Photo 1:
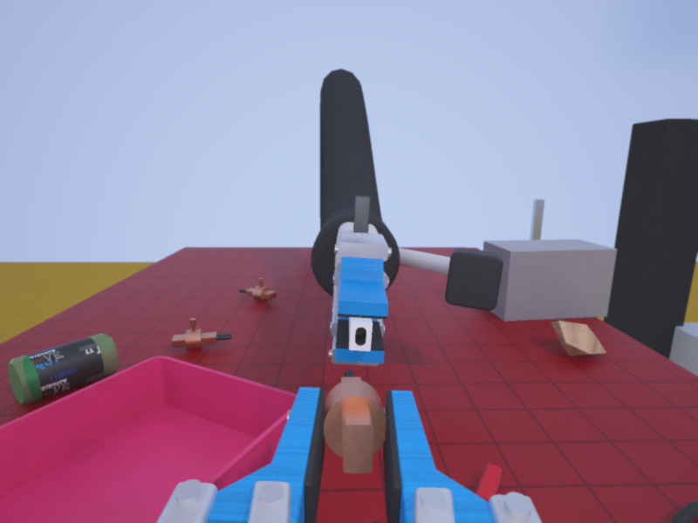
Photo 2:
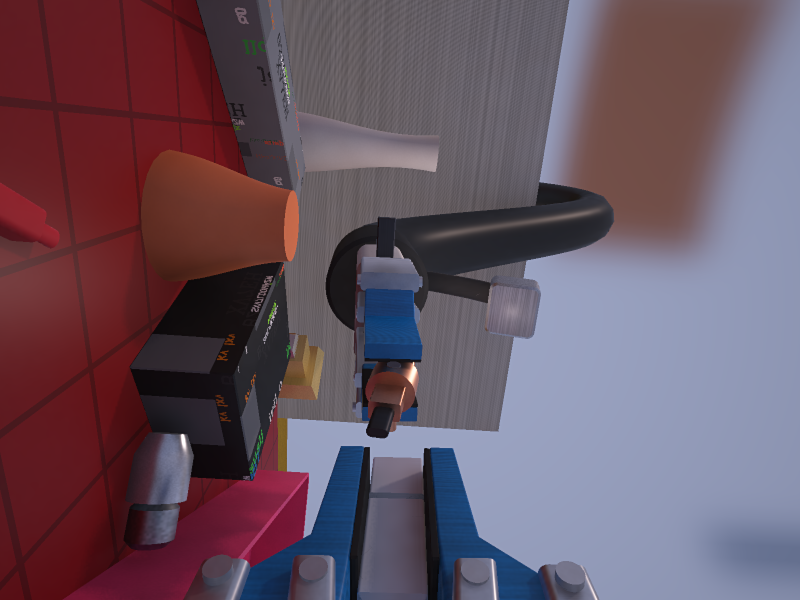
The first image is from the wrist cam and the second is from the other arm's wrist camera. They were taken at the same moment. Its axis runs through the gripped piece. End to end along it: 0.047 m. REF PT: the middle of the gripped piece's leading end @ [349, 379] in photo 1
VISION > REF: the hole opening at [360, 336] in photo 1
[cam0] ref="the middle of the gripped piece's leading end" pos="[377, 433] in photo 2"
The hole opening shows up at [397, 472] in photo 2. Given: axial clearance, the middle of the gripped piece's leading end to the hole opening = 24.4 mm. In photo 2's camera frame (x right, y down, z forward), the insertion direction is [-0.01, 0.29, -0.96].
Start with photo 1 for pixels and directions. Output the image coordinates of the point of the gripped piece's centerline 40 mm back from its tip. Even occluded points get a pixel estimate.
[356, 435]

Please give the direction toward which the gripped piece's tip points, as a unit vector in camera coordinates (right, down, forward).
[-0.05, -0.08, 1.00]

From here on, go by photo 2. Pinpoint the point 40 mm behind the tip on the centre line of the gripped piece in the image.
[396, 372]

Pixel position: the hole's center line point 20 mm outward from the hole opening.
[399, 429]

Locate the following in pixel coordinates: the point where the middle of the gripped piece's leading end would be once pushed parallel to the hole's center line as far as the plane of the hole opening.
[370, 486]

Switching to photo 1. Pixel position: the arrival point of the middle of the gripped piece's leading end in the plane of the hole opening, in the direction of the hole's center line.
[349, 351]

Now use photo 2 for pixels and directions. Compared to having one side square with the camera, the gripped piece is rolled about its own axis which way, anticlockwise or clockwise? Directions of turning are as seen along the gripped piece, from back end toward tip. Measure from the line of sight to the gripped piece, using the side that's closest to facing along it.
clockwise

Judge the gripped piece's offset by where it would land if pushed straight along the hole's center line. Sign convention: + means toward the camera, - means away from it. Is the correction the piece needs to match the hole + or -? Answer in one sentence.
The correction is +.

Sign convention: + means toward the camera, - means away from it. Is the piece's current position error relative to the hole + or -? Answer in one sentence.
The error is -.

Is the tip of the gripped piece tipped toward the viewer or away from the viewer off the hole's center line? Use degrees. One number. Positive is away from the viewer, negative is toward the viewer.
2.5

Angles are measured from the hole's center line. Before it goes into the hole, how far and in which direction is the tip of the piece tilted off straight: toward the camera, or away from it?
2.5° away from the camera

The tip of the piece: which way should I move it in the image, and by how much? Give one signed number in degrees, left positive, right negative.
-7.1°

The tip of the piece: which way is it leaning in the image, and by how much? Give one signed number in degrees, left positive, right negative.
7.1°

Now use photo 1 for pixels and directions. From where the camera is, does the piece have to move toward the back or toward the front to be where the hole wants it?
front

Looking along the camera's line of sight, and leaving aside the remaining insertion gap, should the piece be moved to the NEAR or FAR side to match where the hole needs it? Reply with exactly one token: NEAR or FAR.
NEAR
